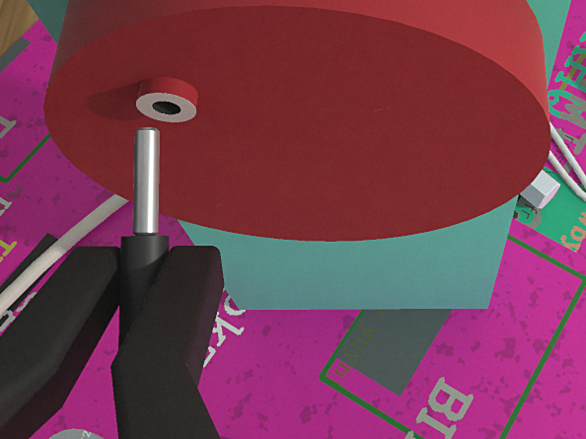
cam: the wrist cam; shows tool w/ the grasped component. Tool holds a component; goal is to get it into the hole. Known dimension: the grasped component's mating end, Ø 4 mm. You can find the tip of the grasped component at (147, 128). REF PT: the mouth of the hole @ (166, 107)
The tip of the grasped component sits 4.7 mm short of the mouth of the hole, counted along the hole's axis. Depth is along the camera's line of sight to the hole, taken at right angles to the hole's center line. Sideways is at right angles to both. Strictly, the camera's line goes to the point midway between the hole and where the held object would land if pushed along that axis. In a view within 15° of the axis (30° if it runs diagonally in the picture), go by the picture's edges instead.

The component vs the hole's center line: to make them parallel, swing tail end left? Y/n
yes

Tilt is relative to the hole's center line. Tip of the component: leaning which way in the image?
Left

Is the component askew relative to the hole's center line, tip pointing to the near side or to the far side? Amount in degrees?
near side, 19°

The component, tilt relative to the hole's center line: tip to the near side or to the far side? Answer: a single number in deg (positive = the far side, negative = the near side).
-19

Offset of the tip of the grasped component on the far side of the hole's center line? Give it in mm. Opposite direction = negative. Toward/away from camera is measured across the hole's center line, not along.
0

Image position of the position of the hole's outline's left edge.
(151, 105)

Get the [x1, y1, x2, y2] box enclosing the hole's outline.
[152, 100, 180, 114]

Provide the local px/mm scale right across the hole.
6.2

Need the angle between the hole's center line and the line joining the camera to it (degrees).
61°

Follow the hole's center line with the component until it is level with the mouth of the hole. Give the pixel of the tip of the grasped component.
(151, 104)

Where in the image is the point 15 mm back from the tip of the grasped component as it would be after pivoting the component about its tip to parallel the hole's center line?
(132, 210)
